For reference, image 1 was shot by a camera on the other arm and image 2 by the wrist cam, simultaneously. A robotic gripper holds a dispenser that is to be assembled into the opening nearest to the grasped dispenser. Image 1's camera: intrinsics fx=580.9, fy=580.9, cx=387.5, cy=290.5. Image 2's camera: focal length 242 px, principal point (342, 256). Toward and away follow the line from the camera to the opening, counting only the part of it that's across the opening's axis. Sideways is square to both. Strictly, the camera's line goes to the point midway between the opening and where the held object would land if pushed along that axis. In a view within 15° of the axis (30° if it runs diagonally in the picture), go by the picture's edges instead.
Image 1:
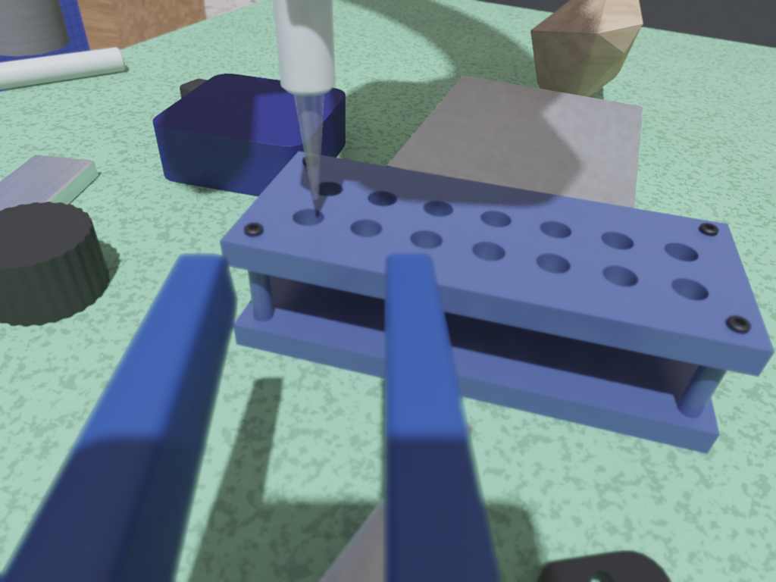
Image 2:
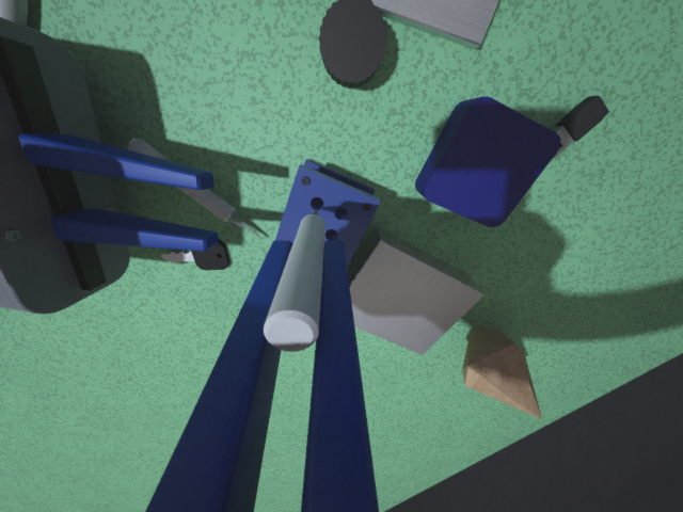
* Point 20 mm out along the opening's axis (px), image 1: (304, 135)
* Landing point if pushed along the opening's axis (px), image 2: (317, 207)
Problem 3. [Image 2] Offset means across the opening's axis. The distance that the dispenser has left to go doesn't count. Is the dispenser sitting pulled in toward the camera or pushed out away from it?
Pushed out away from the camera, 1.7 mm.
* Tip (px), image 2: (316, 209)
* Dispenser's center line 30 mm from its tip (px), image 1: (306, 61)
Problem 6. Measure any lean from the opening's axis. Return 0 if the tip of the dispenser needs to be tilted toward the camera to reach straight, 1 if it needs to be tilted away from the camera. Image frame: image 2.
0
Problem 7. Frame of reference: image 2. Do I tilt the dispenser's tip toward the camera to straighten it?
Yes.
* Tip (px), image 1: (315, 198)
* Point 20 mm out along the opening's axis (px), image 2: (313, 215)
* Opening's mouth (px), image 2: (317, 203)
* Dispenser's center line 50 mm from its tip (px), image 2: (308, 250)
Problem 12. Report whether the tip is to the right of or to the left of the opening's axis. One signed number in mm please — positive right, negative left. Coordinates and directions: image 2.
+0.6
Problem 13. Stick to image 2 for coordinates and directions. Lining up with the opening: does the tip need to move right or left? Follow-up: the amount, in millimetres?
Left, 0.6 mm
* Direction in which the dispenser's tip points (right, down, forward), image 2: [-0.04, -0.45, 0.89]
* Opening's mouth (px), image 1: (308, 217)
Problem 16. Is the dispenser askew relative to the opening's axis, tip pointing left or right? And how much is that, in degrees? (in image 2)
Left, 1.7 deg
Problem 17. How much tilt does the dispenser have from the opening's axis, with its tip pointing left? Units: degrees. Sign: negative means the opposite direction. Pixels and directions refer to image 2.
+1.7
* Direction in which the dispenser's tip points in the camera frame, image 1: [-0.02, 0.80, 0.60]
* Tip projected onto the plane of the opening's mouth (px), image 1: (316, 217)
